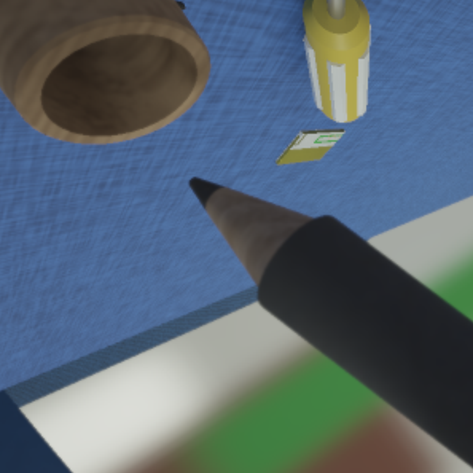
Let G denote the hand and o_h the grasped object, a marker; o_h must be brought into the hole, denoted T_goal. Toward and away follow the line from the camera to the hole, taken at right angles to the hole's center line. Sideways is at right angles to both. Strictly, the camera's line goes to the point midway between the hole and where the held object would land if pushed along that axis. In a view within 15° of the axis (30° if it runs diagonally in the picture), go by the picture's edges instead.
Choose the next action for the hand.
Tilt the marker's tail end 16° to the left and 15° away from the viewer, pivoting on its leading end. Then slide it straight in.
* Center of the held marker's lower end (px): (193, 181)
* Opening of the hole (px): (126, 90)
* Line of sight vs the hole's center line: 58°
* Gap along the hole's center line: 12.0 mm
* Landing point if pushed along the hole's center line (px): (129, 91)
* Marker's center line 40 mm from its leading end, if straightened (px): (384, 448)
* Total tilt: 22°
